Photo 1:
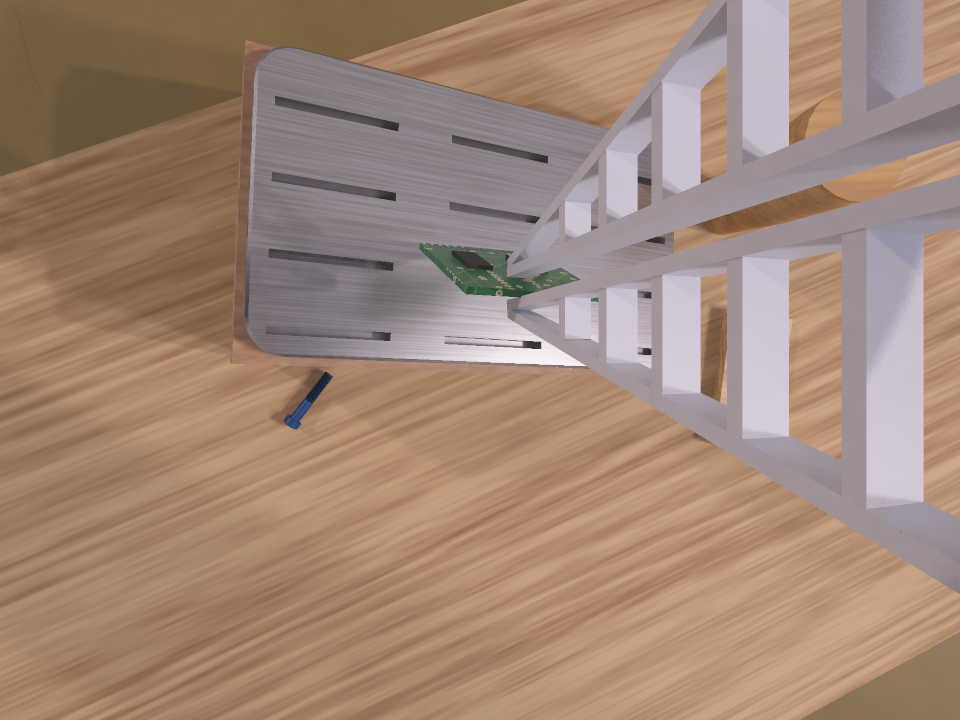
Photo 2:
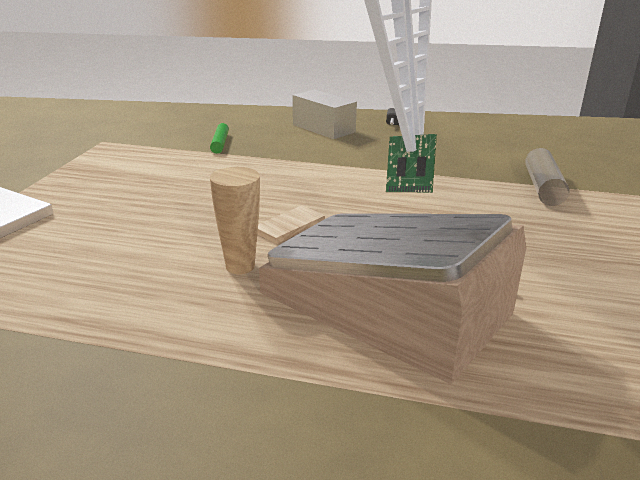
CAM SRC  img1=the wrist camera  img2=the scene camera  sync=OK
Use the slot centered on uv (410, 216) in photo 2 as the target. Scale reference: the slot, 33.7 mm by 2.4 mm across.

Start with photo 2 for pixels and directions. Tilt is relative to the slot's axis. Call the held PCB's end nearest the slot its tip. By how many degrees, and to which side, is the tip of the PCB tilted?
15° to the left
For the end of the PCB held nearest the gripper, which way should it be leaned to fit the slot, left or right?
left
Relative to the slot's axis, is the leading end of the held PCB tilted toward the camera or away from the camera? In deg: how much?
20° toward
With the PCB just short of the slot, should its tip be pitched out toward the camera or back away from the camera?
Back away from the camera
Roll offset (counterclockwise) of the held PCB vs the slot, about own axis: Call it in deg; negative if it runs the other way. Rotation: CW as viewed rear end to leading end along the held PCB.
2
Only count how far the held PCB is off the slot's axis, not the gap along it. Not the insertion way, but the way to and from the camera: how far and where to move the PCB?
28.3 mm farther from the camera
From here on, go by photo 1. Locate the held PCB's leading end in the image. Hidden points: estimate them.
[480, 250]
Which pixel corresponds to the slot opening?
[494, 342]
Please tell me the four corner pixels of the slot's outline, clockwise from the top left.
[444, 335], [541, 341], [541, 349], [444, 344]
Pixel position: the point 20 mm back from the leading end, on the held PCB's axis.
[510, 273]
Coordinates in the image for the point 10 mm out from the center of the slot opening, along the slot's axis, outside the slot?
[510, 342]
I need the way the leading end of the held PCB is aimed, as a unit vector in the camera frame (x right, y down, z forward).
[-0.35, -0.42, 0.84]
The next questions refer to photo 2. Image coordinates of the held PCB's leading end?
[408, 192]
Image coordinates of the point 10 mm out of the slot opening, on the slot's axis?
[407, 202]
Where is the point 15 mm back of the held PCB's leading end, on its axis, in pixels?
[410, 168]
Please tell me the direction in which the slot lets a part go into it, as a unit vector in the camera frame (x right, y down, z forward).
[0.22, 0.93, 0.30]
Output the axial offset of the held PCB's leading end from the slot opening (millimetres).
24.5
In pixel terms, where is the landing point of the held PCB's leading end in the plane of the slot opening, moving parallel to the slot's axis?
[415, 229]
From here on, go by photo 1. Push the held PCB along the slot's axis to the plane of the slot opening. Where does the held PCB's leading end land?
[445, 264]
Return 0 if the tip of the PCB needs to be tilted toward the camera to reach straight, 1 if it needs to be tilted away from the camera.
0
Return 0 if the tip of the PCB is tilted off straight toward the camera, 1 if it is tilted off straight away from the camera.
1
